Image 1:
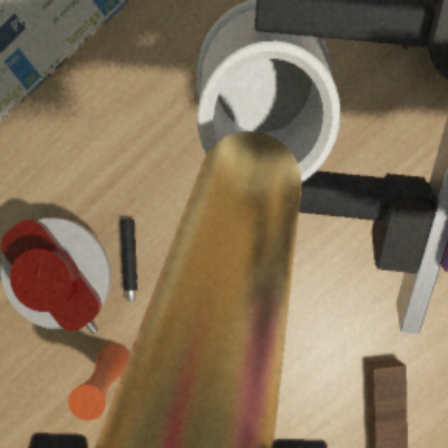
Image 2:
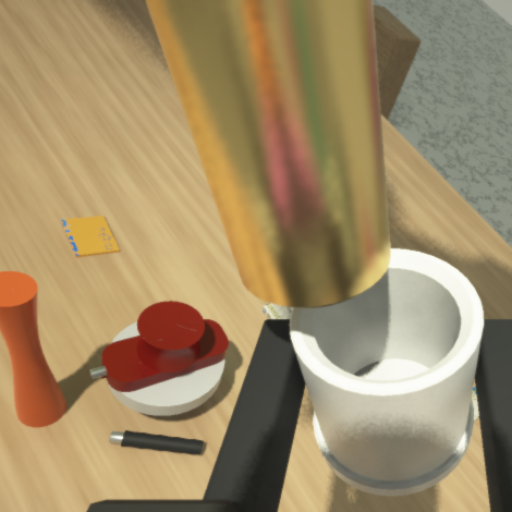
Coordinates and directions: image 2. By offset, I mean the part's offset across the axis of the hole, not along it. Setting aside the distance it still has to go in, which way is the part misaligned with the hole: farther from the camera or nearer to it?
Farther

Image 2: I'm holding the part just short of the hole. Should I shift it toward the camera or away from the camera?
I should shift it toward the camera.

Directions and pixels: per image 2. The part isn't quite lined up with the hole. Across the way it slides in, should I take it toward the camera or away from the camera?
toward

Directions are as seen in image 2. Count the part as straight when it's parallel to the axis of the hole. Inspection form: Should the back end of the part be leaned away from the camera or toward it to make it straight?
The back end should be leaned 6.9° toward the camera.

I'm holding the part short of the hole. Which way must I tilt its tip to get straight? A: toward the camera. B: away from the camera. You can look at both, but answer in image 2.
B

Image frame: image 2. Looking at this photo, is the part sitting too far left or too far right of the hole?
It's sitting too far left.

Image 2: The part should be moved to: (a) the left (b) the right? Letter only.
b

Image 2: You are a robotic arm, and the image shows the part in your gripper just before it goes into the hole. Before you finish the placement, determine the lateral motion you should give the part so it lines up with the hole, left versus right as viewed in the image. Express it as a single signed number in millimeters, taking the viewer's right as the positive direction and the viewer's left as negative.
+10.5 mm
